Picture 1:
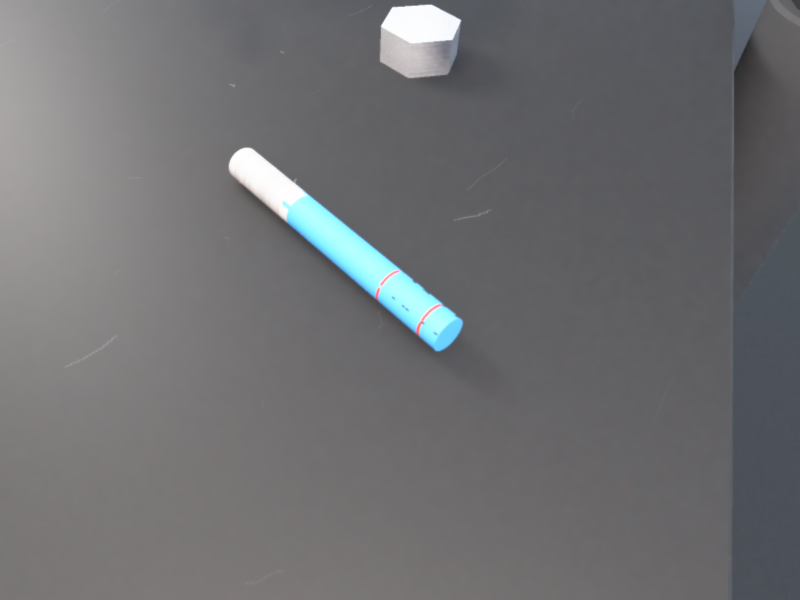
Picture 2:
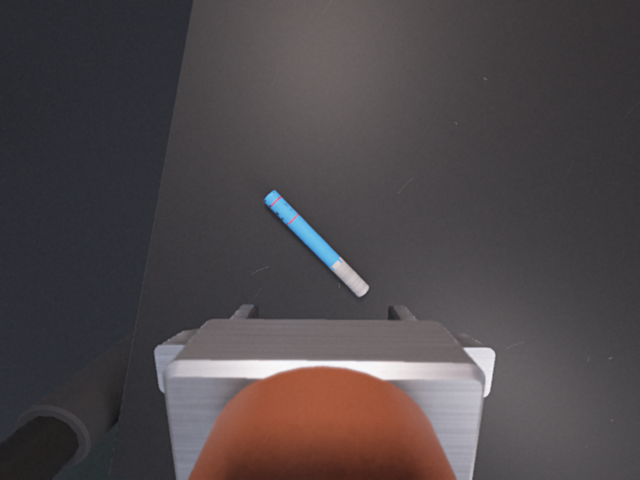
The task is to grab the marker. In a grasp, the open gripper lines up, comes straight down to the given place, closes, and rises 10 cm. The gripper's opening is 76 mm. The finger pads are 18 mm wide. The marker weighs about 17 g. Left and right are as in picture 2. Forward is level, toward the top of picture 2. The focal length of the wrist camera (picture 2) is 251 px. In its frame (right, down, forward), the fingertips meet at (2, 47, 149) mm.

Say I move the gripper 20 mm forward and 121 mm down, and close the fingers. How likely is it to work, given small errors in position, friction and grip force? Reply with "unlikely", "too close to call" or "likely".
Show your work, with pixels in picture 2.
Open fingertips: (286, 243) and (359, 244)
Their height above the table: 5 mm
Way in: clear.
The fingers overlap it by 11 mm from their tips.
Width at the pads: 34 mm
Once gripped, the pads press on it head-on.
Weight: about 17 g
Center of mass: (318, 245), 1 mm horizontally from the middle of where it's gripped
The pads can hold that.
Answer: likely
